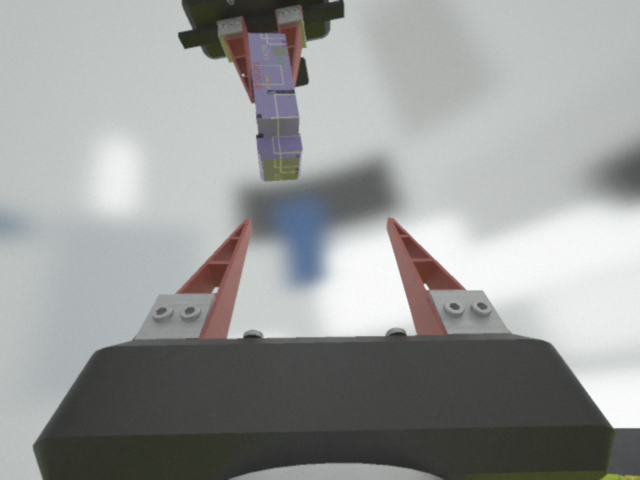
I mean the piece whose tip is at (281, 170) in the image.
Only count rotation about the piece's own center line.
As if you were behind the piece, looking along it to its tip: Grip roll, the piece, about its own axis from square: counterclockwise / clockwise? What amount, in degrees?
counterclockwise, 12 degrees
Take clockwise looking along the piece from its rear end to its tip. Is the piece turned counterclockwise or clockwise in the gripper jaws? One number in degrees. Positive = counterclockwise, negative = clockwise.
+12
